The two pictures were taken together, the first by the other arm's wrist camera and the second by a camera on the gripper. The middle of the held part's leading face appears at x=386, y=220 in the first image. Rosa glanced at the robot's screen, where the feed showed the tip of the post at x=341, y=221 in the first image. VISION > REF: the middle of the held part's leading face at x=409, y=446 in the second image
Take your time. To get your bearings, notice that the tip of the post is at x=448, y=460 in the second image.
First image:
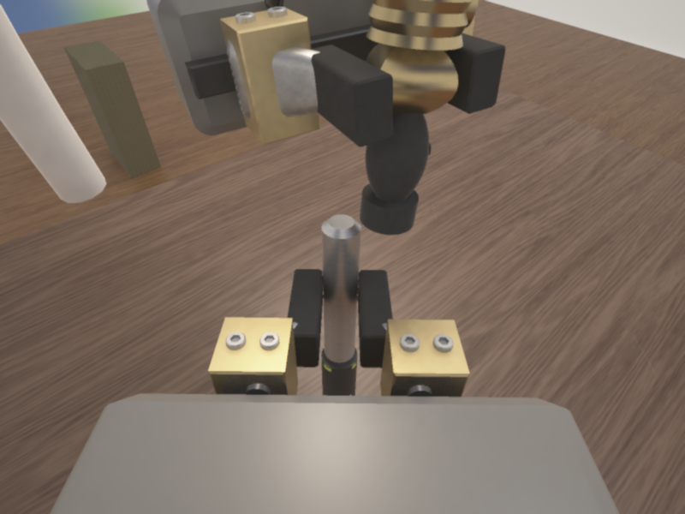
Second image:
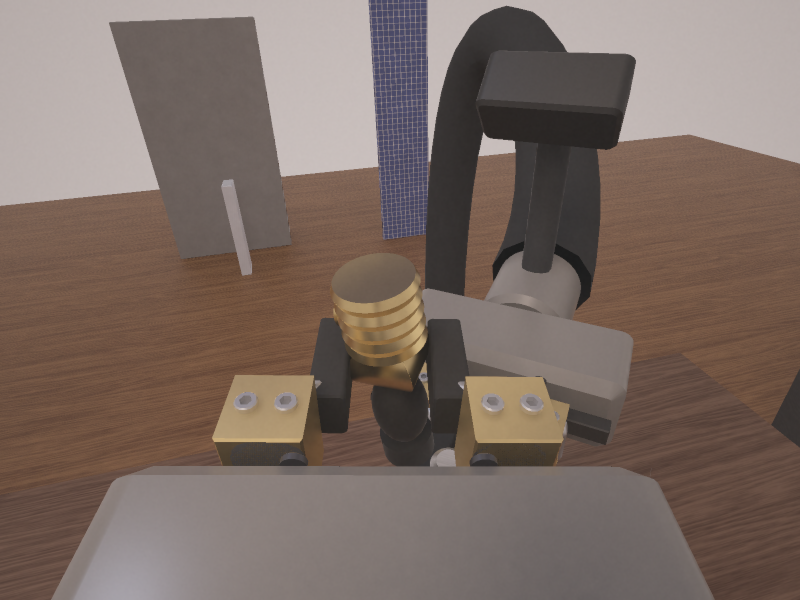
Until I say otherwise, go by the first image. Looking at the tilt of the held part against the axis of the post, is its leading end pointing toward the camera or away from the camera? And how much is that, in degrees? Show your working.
Leading end at x=386, y=220
50 mm back along its center line: x=416, y=26
If it were straight, that would be at x=405, y=26
The difference has a component of 1.1 px away from the camera
At about 0.9 px/mm, that's 1.1 / 0.9 = 1.2 mm
Its rear end leans asin(1.2 / 50) = 1° that way, so its leading end points toward the camera
=> 1° toward

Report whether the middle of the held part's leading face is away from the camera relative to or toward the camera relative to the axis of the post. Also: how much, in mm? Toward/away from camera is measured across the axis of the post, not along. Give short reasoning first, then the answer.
The first image: leading end at x=386, y=220, post at x=341, y=221
The second image: leading end at x=409, y=446, post at x=448, y=460
Let g be the gap along the axis, d the offset away from the first image's camera, and s the offset to the right in the first image
s ≈ 13.1 mm
In the first image it looks 0.7 mm out along the axis: 0.82 g + 0.56 d - 0.04 s = 0.7
In the second image it looks 4.3 mm out along the axis: 0.54 g - 0.75 d + 0.38 s = 4.3
Solving: g = 0.6 mm, d = 1.3 mm
=> 1.3 mm away
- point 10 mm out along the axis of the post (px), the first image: x=341, y=191
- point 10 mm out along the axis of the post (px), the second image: x=448, y=440
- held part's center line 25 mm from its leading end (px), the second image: x=398, y=393
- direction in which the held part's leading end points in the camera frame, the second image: [0.13, 0.79, 0.60]
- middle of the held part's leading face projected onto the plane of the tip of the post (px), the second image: x=409, y=447
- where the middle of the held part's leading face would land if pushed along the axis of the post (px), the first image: x=386, y=221

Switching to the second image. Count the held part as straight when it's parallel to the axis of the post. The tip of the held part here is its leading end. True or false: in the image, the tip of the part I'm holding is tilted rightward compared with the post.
True

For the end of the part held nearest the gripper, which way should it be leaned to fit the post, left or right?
right
